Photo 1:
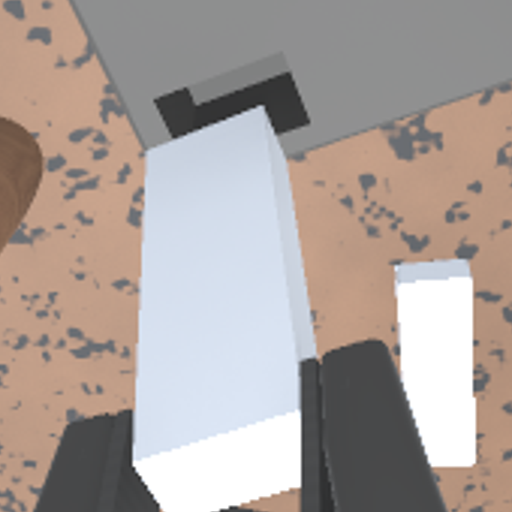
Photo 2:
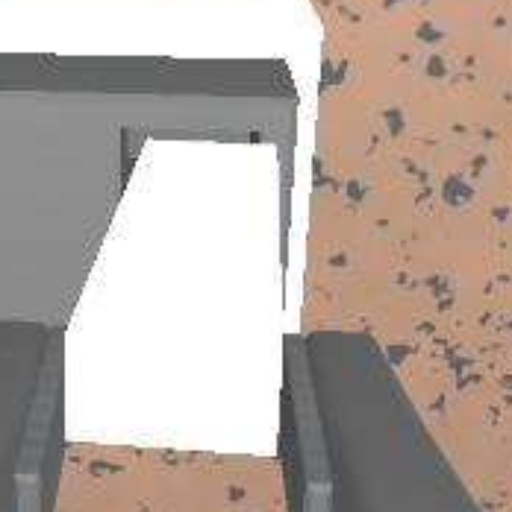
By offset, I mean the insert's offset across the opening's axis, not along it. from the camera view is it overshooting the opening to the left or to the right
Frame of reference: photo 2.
to the right

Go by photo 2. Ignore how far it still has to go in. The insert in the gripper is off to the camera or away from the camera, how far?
To the camera, 2 mm.

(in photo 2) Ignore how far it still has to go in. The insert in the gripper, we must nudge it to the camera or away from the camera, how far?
Away from the camera, 2 mm.

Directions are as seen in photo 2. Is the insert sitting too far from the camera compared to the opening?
No

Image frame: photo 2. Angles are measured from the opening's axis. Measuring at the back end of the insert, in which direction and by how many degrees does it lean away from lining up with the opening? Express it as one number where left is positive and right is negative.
+3.9°

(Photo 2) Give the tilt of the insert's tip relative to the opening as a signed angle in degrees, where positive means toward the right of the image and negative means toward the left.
+3.9°

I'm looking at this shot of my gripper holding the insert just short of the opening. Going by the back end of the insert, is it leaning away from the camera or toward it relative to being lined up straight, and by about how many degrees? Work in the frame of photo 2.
Toward the camera, 3.2°

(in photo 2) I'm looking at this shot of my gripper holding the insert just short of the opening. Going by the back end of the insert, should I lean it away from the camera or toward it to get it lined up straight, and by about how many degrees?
Away from the camera, 3.2°
